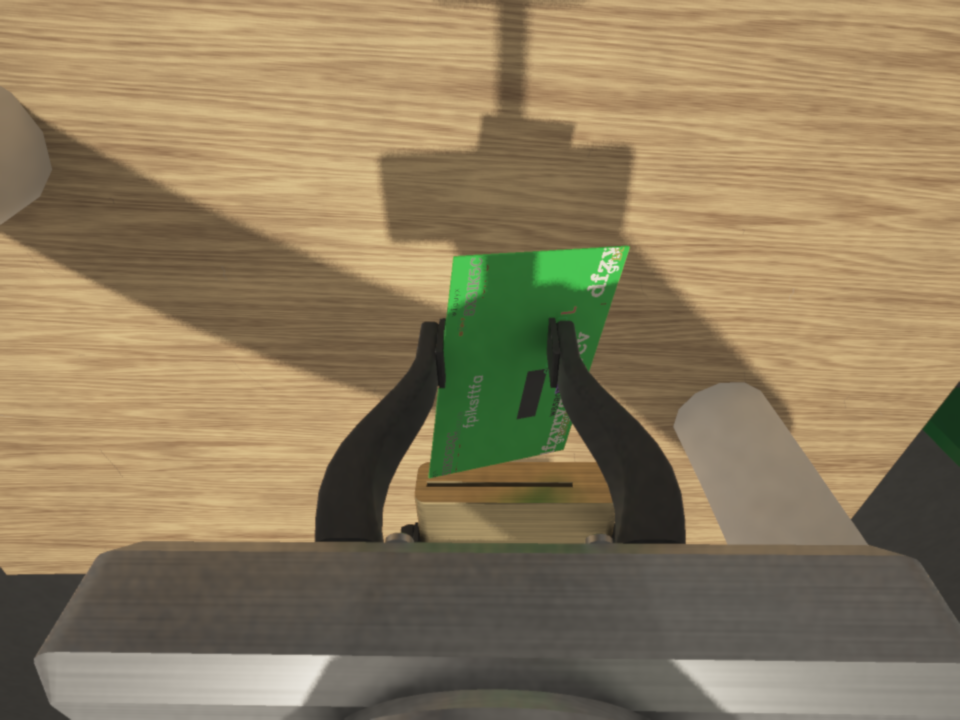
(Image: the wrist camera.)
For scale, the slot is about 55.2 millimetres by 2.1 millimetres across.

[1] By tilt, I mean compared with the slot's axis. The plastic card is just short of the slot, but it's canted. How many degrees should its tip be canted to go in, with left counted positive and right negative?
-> -8.8°
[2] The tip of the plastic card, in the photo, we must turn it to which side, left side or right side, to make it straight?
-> right
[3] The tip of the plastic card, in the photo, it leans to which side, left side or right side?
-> left
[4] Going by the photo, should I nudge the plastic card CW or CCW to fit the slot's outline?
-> Nudge it 22.5° CW.
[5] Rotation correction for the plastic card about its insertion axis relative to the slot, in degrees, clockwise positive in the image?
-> +22.5
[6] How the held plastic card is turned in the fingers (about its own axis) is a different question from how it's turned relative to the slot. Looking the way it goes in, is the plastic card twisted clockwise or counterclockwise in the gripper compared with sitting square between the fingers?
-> It's twisted counterclockwise in the gripper.
